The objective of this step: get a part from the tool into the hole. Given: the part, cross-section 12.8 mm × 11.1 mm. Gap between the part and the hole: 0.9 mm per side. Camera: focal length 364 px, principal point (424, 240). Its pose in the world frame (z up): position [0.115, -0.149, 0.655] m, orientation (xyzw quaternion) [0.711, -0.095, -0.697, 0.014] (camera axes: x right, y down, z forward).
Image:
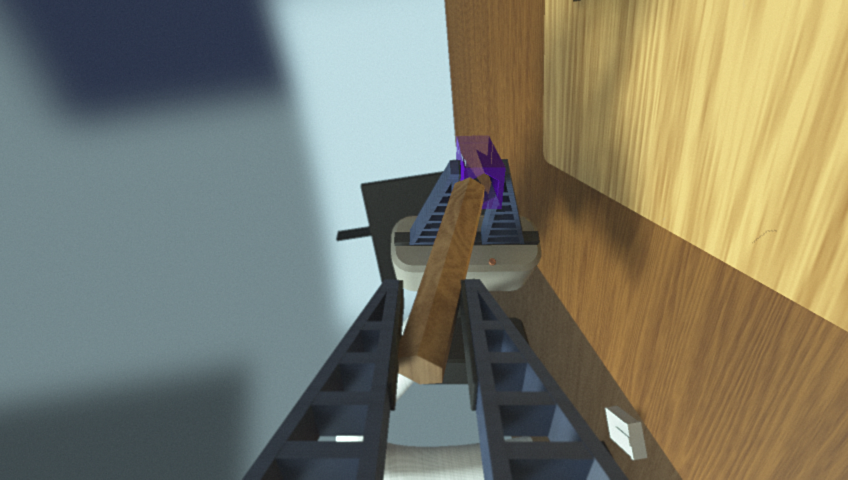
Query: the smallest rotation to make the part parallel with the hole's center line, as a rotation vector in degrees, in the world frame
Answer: [8, 12, 9]

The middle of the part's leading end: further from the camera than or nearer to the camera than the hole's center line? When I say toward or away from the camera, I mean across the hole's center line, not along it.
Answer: nearer

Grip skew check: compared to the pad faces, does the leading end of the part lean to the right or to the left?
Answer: right

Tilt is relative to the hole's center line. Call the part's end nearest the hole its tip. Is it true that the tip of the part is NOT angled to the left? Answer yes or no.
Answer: yes

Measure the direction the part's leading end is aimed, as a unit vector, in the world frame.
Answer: [-0.64, 0.68, -0.36]

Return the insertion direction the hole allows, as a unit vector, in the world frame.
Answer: [-0.79, 0.60, -0.12]

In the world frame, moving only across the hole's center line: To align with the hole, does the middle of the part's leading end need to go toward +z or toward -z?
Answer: -z

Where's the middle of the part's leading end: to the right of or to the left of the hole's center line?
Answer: left

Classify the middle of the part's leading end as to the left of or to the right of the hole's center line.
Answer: left

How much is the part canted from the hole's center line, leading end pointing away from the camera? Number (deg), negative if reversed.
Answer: -6

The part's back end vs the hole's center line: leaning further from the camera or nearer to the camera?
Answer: further
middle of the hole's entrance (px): (483, 188)
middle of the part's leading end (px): (469, 191)
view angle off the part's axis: 35°
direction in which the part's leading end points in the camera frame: [0.25, -0.65, 0.72]
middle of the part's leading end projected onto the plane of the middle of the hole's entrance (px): (463, 167)
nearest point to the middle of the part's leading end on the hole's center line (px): (492, 216)
